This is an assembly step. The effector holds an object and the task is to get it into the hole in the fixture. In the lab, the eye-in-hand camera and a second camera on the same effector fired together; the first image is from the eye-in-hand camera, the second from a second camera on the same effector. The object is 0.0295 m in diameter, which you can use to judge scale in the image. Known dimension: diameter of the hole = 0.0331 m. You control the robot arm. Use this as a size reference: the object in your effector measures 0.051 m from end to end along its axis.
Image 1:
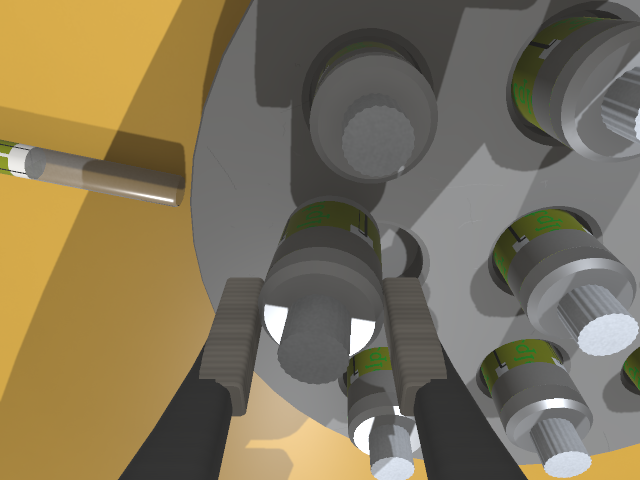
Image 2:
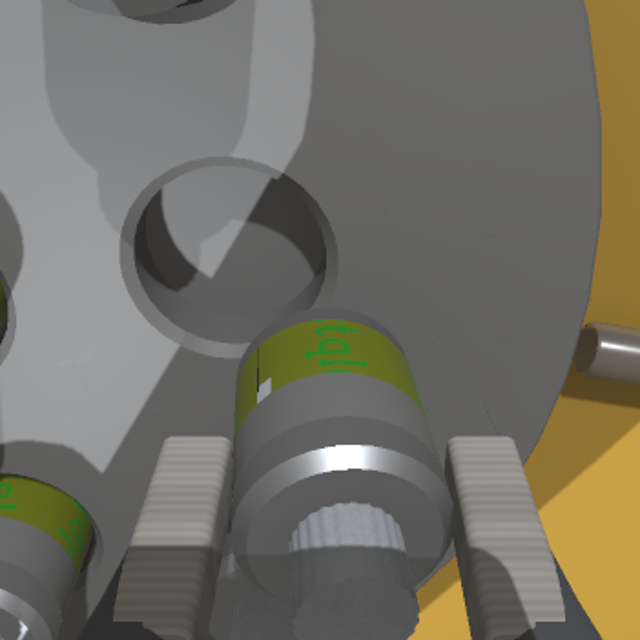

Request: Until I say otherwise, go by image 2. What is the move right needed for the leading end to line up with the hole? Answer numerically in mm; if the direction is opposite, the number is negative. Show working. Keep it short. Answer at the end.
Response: Leading end at (322, 377), hole at (229, 265)
Gap along the axis ≈ 9.1 mm
Pushed straight in, it lands at (321, 351)
Its miss has a component of 98.3 px right
Scale that way ≈ 5.69 px/mm
Offset = 98.3 / 5.69 = 17.3 mm
Answer: -17.3
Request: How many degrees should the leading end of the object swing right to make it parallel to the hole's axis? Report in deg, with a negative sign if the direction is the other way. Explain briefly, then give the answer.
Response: Leading end at (322, 377)
50 mm back along its center line: (355, 612)
If it were straight, that would be at (329, 608)
The difference has a component of 26.7 px right
At about 8.56 px/mm, that's 26.7 / 8.56 = 3.1 mm
Its tail end leans asin(3.1 / 50) = 4° that way, so its leading end points left
Answer: 4
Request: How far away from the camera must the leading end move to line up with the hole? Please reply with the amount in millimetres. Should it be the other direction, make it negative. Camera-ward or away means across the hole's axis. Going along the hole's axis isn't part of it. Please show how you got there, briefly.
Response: Image 2: leading end at (322, 377), hole at (229, 265)
Image 1: leading end at (332, 236), hole at (376, 267)
Let g be the gap along the axis, d the offset away from image 2's camera, and s the offset to the right in image 2
s ≈ 17.3 mm
In image 2 it looks 15.2 mm out along the axis: 0.41 g + 0.9 d - 0.14 s = 15.2
In image 1 it looks -11.1 mm out along the axis: 0.57 g - 0.79 d - 0.23 s = -11.1
Solving: g = 9.0 mm, d = 15.5 mm
Answer: -15.5
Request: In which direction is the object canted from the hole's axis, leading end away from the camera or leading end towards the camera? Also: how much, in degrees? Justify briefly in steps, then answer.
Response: Leading end at (322, 377)
50 mm back along its center line: (355, 612)
If it were straight, that would be at (329, 608)
The difference has a component of 3.3 px away from the camera
At about 5.97 px/mm, that's 3.3 / 5.97 = 0.6 mm
Its tail end leans asin(0.6 / 50) = 1° that way, so its leading end points towards the camera
Answer: 1° towards
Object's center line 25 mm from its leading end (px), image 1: (324, 283)
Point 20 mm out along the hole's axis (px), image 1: (381, 304)
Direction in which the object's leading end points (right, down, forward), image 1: [0.09, -0.48, 0.87]
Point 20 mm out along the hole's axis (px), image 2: (217, 320)
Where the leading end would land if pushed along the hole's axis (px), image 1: (332, 223)
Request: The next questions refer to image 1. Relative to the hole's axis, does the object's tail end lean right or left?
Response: Left
